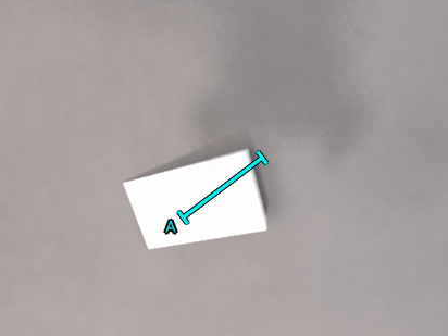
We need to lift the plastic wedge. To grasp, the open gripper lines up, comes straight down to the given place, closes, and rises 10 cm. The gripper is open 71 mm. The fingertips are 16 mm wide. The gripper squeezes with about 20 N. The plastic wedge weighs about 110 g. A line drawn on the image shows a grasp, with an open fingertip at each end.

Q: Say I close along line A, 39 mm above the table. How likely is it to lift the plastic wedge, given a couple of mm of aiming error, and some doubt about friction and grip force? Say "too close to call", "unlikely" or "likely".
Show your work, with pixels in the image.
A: Open fingertips: (183, 217) and (262, 157)
Way in: clear.
Between the pads: nothing. They close 2 mm short of it.
Answer: unlikely
